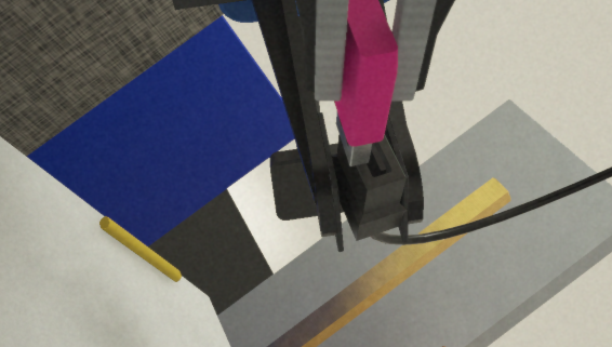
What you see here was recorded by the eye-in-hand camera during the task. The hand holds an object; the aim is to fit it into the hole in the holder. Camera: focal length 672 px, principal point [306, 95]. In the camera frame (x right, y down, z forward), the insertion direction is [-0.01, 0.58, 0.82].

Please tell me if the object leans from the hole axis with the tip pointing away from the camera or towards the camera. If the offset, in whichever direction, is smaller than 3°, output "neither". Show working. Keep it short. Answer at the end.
Tip at [351, 142]
30 mm back along its center line: [363, 61]
If it were straight, that would be at [361, 62]
The difference has a component of 0.6 px away from the camera
At about 4.08 px/mm, that's 0.6 / 4.08 = 0.1 mm
Its back end leans asin(0.1 / 30) = 0° that way
Answer: neither
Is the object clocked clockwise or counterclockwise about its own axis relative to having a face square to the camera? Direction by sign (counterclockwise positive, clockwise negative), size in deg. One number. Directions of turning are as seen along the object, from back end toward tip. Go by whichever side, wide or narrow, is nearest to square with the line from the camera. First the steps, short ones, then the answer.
Across its tip, its midline runs from [342, 144] to [361, 140]
Square to the camera, that would run from [342, 141] to [361, 144]
So it's rolled about 23° counterclockwise
Answer: +23
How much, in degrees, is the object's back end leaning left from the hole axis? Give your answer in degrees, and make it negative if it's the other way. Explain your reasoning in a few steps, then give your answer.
Tip at [351, 142]
30 mm back along its center line: [363, 61]
If it were straight, that would be at [361, 62]
The difference has a component of 1.5 px right
At about 5.21 px/mm, that's 1.5 / 5.21 = 0.3 mm
Its back end leans asin(0.3 / 30) = 1° that way, so its tip points left
Answer: -1
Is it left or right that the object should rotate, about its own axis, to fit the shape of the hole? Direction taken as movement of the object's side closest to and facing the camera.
right
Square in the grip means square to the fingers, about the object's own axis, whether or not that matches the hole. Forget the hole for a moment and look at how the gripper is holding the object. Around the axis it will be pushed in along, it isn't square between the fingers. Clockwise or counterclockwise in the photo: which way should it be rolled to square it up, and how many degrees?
clockwise, 14 degrees
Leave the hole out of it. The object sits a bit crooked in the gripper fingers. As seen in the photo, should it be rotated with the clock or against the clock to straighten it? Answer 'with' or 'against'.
with
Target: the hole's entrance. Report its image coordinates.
[372, 152]
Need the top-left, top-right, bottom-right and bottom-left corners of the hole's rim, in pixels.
[352, 133], [371, 127], [392, 171], [373, 177]
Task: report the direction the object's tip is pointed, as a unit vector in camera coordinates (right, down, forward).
[-0.02, 0.58, 0.82]
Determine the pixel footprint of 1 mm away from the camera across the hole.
3.7
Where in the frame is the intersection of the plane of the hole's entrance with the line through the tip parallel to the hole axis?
[351, 148]
